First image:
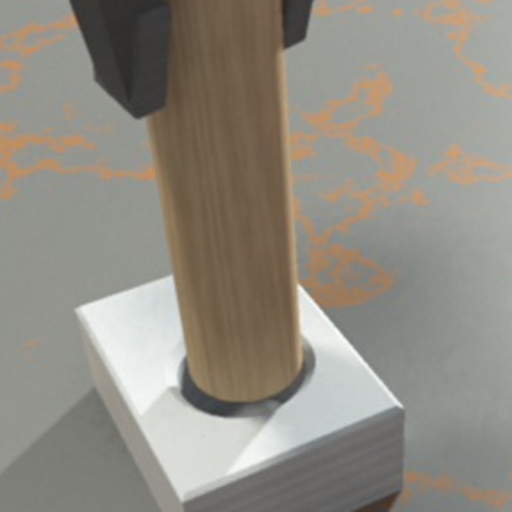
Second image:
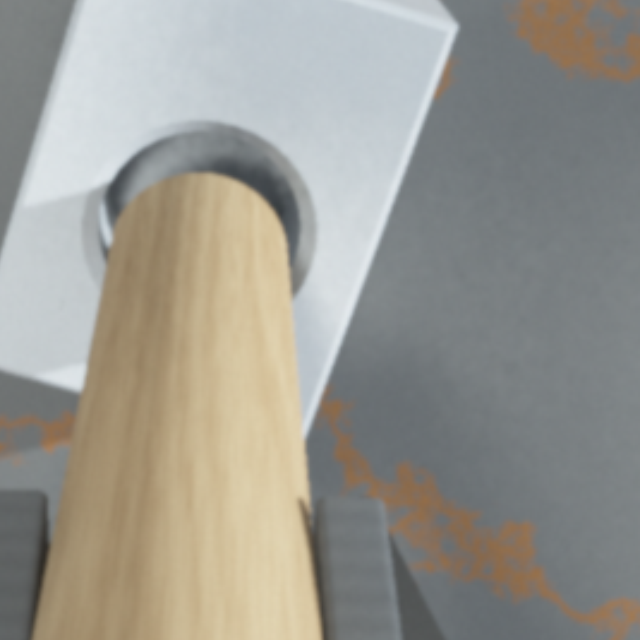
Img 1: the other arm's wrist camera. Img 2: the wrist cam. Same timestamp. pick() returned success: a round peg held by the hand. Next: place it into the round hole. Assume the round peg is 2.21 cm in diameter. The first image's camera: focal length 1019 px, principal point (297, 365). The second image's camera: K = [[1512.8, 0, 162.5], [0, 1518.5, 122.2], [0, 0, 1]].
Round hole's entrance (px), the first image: (240, 364)
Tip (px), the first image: (245, 359)
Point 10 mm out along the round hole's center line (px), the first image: (235, 325)
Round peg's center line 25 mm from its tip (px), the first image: (233, 259)
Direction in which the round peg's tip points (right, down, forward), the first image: [0.05, 0.70, 0.71]
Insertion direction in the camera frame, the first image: [0.05, 0.73, 0.68]
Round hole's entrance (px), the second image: (199, 234)
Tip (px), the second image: (198, 256)
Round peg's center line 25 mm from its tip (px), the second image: (193, 346)
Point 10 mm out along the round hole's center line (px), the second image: (199, 263)
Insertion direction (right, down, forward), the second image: [0.02, -0.28, 0.96]
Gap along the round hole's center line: 2.5 mm
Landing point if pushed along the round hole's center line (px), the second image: (198, 249)
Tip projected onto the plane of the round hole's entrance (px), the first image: (246, 369)
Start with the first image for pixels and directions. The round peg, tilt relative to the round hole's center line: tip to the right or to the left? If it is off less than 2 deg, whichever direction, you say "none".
none
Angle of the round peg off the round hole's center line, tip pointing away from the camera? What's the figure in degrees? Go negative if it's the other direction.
2
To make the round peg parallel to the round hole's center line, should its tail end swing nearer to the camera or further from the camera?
Further
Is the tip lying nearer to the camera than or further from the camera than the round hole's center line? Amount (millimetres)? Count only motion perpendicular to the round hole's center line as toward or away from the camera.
1.7 mm nearer
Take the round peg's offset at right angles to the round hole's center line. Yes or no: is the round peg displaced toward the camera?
Yes
